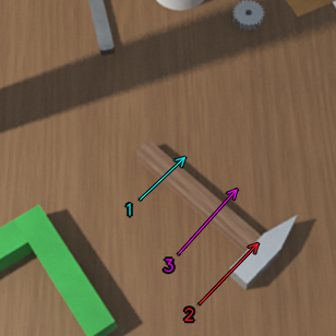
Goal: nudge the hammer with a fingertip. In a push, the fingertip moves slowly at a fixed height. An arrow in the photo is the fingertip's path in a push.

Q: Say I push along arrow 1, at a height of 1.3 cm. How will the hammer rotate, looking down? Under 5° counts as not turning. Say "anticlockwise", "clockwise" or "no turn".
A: clockwise
